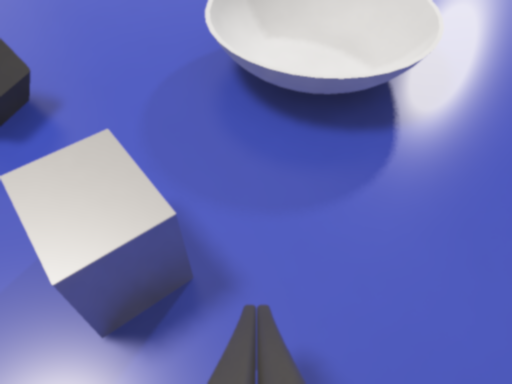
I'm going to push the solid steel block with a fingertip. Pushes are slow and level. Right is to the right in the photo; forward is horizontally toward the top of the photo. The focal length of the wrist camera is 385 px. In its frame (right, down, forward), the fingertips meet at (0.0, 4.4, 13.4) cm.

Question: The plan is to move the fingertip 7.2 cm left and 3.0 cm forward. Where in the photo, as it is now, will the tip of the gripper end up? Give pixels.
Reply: (75, 245)

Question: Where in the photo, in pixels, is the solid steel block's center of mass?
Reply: (105, 231)

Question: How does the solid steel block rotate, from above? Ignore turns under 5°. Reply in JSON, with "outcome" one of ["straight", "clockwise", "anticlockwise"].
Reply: {"outcome": "clockwise"}
